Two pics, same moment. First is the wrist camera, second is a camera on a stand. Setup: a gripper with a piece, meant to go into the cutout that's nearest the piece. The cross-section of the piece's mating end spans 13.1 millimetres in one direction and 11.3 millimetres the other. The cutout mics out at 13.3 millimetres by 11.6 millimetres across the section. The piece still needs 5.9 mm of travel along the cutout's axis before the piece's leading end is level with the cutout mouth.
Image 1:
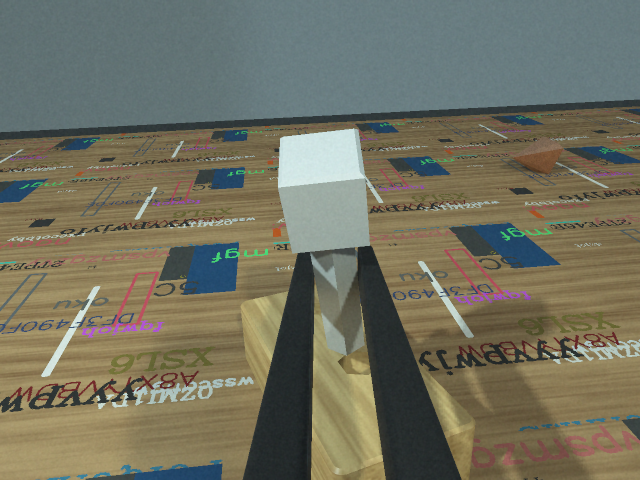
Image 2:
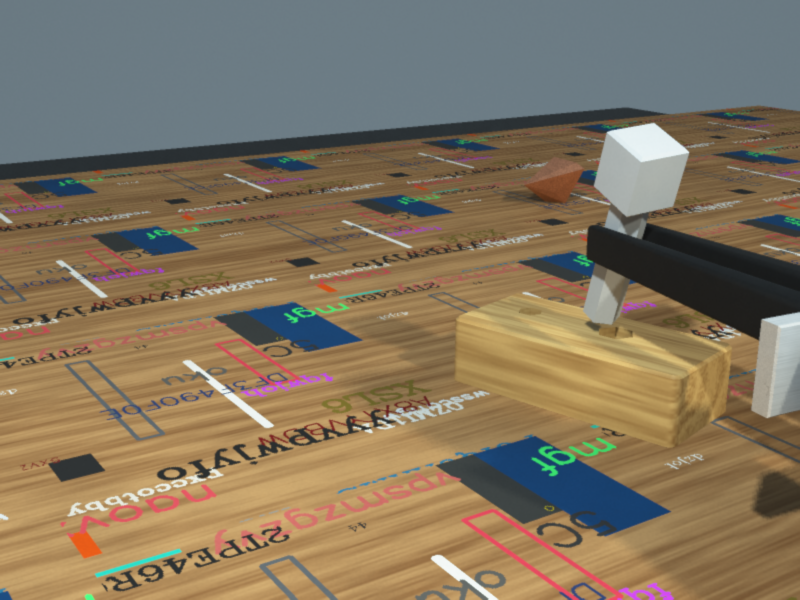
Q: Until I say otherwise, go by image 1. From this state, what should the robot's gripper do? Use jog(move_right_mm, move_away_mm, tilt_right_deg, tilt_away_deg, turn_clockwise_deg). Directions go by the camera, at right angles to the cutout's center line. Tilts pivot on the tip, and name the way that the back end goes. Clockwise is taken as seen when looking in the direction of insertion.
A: jog(4.1, -3.9, 4, 21, -23)
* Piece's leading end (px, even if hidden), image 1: [345, 339]
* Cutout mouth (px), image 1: [358, 362]
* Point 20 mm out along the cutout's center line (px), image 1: [358, 306]
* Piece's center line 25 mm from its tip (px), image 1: [338, 288]
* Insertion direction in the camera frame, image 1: [0.03, 0.92, 0.40]
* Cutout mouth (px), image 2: [615, 332]
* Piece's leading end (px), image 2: [600, 315]
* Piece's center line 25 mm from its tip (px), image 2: [616, 258]
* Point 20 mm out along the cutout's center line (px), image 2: [619, 278]
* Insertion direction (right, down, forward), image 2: [-0.01, 0.95, 0.31]
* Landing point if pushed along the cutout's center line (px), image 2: [599, 331]
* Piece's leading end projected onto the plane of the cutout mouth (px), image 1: [345, 355]
